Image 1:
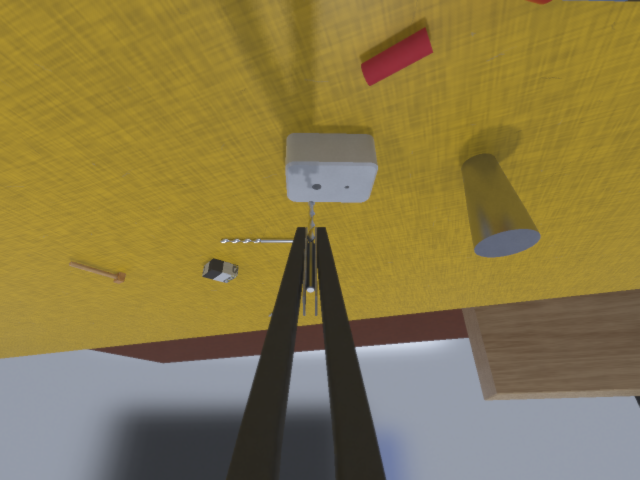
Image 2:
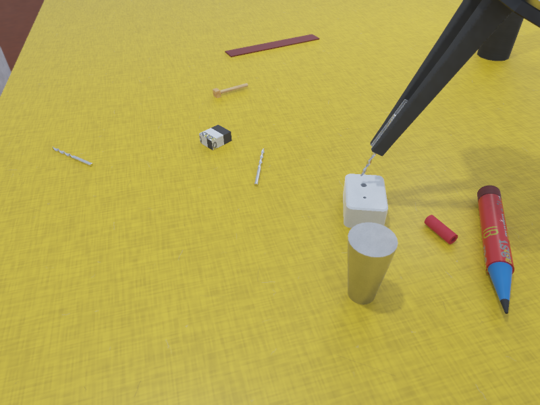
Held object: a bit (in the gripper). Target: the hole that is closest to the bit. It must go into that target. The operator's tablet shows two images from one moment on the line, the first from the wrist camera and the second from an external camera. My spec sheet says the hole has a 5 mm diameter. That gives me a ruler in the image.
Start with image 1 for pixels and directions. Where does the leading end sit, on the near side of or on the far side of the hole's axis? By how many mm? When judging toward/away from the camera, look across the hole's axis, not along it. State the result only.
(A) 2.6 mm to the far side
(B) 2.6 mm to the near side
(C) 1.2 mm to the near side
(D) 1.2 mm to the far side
A
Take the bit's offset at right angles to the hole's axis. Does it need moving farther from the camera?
No.
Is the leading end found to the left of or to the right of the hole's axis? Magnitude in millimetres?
left, 2.6 mm
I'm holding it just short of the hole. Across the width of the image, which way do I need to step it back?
To the right.
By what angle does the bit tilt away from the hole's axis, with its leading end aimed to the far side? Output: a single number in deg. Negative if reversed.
18
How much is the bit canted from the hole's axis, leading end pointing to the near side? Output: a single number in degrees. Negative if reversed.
-18
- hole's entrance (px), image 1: (316, 186)
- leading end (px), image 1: (311, 202)
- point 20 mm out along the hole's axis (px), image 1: (317, 219)
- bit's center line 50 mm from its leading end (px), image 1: (310, 276)
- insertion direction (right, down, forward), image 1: [-0.01, -0.87, 0.49]
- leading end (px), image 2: (361, 175)
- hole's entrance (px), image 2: (363, 185)
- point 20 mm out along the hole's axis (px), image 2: (367, 164)
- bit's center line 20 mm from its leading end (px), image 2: (372, 155)
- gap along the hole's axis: 8.0 mm
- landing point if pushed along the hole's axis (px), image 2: (360, 183)
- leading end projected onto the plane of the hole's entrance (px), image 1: (311, 190)
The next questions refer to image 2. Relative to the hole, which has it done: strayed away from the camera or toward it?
away
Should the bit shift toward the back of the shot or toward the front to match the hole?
Toward the front
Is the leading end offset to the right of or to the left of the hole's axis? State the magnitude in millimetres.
left, 3.0 mm
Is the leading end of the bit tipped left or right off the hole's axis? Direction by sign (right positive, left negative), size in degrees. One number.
-18
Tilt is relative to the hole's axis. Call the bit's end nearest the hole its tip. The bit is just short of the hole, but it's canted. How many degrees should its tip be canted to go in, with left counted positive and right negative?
-18°
